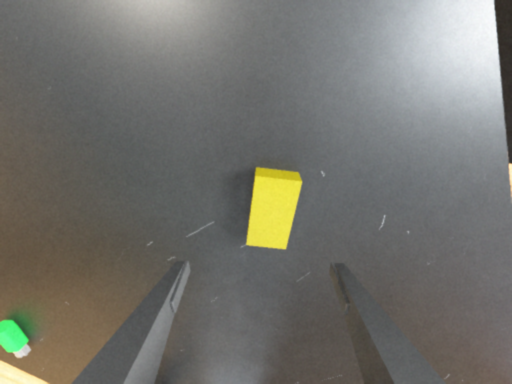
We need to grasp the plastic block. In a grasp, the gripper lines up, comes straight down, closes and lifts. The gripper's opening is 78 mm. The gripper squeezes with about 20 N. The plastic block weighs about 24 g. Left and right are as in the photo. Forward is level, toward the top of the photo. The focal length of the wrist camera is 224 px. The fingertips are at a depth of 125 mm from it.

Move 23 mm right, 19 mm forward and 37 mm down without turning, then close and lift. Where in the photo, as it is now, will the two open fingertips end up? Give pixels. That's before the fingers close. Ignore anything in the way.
(235, 203) and (353, 203)

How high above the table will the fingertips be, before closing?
20 mm

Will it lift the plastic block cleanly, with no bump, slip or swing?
No

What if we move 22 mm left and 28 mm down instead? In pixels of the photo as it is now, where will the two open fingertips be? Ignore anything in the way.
(169, 233) and (285, 234)

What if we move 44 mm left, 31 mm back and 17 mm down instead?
(139, 278) and (251, 279)

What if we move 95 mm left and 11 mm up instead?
(2, 279) and (150, 280)

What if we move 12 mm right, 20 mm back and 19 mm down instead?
(219, 265) and (335, 266)
